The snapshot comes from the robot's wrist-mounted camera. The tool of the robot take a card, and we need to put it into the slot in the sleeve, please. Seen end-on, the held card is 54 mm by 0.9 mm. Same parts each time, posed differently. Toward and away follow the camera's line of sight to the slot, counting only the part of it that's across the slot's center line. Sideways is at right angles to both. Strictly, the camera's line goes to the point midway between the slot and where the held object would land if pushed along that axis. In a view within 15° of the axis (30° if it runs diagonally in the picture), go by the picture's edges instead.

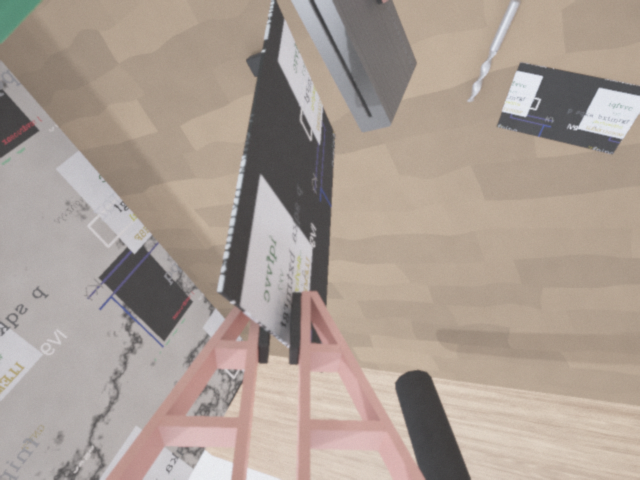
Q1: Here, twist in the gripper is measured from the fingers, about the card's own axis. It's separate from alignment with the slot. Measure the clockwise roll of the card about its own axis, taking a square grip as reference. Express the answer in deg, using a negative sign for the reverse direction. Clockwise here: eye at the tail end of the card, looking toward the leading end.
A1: -24
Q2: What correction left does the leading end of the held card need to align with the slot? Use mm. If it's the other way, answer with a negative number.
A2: -3.3

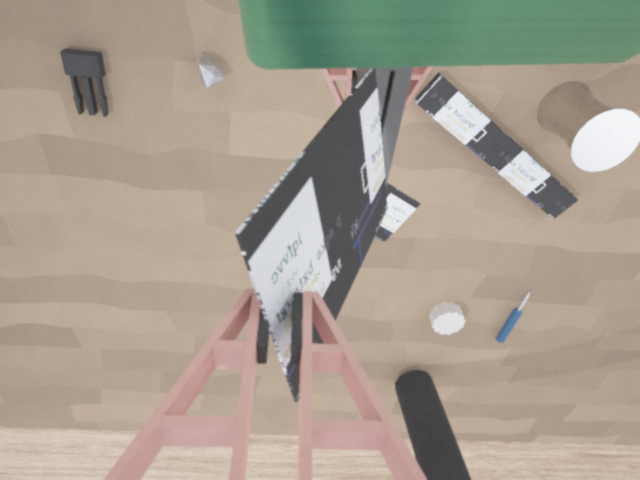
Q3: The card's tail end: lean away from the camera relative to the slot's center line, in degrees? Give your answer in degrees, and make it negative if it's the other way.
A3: -7
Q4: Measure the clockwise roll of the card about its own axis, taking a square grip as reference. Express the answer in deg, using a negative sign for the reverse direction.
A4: -15
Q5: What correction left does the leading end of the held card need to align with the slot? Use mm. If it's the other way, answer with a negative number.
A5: +1.1
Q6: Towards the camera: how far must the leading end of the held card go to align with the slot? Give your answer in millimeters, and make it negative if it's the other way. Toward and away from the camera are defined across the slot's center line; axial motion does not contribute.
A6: -3.4

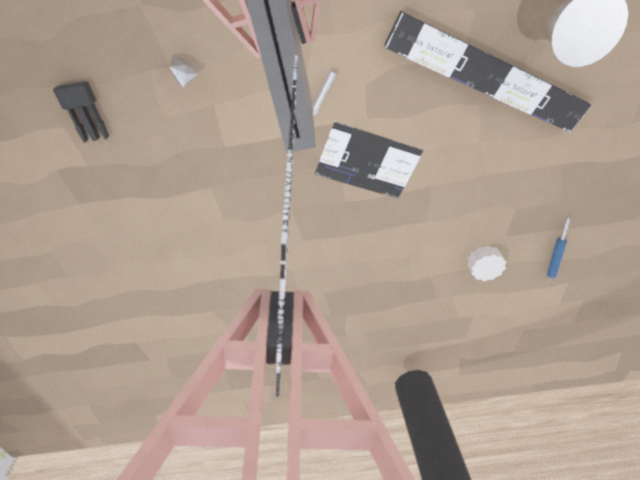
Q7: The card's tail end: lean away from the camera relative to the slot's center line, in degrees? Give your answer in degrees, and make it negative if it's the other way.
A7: 0
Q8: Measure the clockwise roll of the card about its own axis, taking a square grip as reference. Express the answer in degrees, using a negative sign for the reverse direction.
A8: 0
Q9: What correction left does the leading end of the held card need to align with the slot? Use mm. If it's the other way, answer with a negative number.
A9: +3.5
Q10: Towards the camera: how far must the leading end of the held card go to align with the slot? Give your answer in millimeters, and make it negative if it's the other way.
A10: +11.7

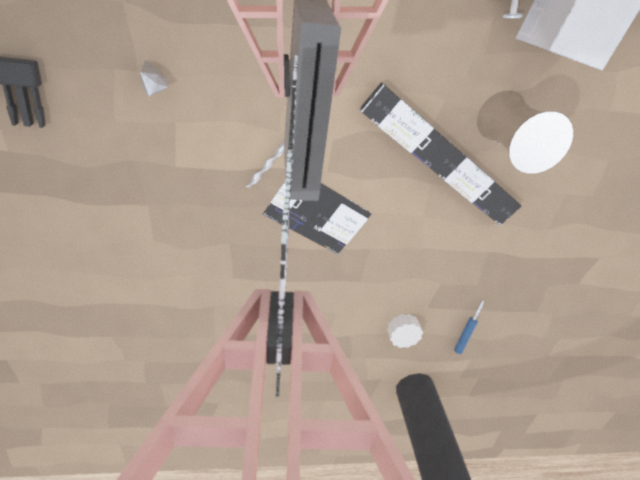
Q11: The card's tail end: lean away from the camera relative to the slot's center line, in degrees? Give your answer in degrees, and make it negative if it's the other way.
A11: +4
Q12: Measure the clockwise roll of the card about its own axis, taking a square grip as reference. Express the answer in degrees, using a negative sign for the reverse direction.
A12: 0
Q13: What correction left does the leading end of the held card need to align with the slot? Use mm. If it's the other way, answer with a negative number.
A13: -7.0
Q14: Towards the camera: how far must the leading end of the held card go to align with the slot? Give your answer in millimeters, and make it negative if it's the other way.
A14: +0.9

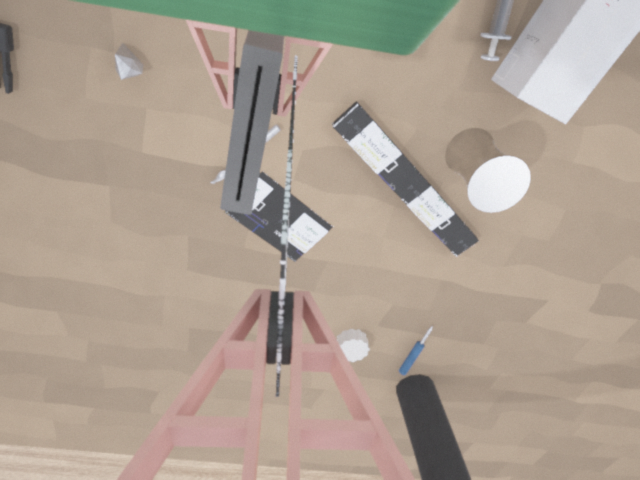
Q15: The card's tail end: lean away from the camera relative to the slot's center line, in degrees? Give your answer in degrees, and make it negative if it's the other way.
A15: +4
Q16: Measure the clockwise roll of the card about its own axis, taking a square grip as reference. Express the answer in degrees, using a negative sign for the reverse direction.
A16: 0
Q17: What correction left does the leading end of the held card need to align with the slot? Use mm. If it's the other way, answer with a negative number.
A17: +15.5
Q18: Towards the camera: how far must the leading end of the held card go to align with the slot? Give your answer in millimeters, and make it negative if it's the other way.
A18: -7.0

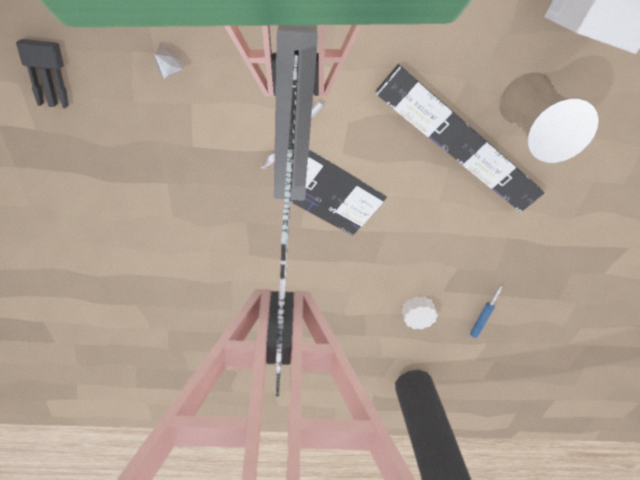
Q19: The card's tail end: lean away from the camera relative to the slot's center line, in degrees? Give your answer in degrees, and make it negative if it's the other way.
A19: 0
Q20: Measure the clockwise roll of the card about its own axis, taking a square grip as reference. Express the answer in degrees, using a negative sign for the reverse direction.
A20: 0
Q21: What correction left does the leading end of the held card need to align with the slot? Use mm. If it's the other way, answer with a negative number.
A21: 0.0
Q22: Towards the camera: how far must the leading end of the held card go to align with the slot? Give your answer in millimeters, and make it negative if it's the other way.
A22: 0.0
